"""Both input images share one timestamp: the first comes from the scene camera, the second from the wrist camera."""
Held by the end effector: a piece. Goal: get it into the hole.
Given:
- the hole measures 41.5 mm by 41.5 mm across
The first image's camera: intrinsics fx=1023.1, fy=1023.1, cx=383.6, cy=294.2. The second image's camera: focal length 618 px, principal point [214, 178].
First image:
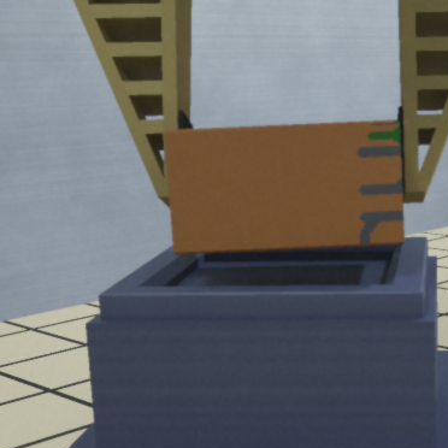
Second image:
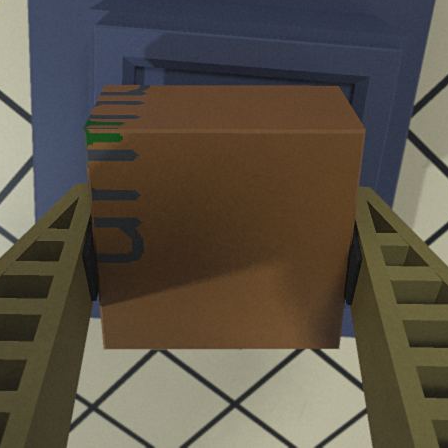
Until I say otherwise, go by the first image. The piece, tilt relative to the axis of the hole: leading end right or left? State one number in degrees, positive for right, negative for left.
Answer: +1

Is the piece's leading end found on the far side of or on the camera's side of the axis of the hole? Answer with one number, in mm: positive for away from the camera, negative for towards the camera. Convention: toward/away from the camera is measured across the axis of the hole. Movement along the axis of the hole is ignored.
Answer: -1

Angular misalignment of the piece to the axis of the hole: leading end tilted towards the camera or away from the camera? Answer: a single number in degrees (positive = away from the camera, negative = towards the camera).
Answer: -4

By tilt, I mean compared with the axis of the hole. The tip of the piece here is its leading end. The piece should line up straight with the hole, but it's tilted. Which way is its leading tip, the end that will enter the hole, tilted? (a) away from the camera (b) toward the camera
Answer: b

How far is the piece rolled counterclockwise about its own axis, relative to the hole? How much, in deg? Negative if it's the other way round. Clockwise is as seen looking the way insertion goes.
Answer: +4

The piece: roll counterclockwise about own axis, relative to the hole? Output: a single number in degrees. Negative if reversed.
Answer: +4

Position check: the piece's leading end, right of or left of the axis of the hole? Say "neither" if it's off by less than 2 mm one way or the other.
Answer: Right
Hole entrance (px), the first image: [283, 261]
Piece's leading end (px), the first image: [297, 238]
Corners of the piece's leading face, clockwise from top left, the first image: [176, 254], [211, 233], [396, 224], [402, 244]
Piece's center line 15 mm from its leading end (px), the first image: [292, 161]
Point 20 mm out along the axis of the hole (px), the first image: [279, 159]
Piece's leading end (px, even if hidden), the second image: [220, 188]
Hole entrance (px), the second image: [235, 180]
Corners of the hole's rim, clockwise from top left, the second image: [133, 68], [357, 86], [324, 279], [127, 264]
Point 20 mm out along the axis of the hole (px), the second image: [237, 226]
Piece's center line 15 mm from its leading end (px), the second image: [222, 228]
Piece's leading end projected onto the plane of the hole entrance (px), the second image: [220, 179]
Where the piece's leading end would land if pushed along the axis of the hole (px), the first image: [298, 261]
